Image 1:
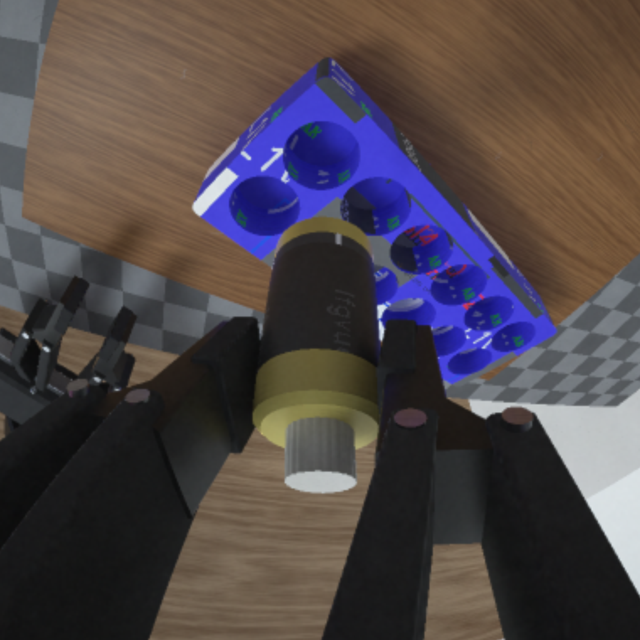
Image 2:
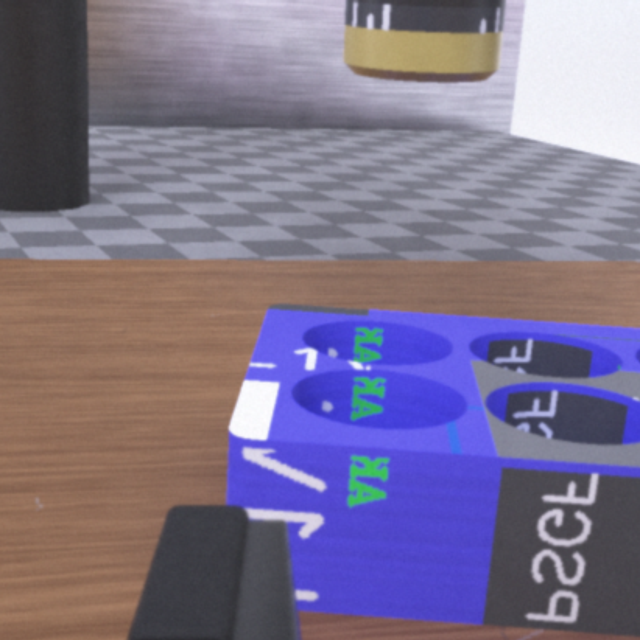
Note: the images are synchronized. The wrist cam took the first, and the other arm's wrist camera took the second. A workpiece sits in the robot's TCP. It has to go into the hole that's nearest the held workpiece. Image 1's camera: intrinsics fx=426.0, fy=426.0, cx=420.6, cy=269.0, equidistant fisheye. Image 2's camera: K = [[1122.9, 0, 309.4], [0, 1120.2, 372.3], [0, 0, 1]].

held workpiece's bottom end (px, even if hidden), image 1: (324, 252)
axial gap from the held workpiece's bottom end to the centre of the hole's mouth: 56 mm
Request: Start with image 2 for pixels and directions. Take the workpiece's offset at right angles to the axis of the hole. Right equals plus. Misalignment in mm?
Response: 4 mm
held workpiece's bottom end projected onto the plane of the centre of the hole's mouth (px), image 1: (325, 165)
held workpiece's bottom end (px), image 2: (420, 74)
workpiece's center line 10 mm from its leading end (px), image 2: (424, 21)
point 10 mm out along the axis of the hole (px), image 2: (381, 296)
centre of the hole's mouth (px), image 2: (377, 341)
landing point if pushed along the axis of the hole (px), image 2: (396, 345)
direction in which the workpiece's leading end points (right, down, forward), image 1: [-0.13, -0.69, 0.72]
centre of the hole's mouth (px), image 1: (321, 157)
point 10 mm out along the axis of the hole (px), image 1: (321, 168)
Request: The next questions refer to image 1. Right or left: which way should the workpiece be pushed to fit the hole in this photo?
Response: It should be pushed to the left.
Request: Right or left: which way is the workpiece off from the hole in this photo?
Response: It's off to the right.
